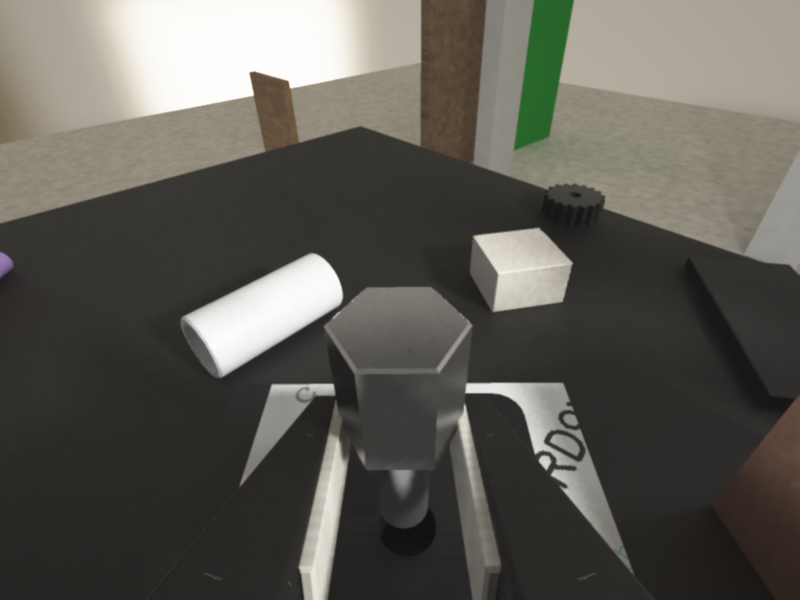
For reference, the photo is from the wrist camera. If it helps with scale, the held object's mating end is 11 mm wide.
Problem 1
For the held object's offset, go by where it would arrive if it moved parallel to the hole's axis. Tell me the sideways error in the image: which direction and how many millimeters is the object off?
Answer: Left, 1 mm

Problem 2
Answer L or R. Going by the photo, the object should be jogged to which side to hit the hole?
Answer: R

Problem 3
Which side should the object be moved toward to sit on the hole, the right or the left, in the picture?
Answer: right

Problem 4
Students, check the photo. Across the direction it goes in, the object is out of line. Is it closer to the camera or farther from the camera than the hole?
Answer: Farther

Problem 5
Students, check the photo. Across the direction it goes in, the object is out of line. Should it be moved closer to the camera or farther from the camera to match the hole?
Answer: Closer

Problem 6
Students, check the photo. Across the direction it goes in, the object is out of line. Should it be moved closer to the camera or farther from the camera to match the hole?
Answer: Closer
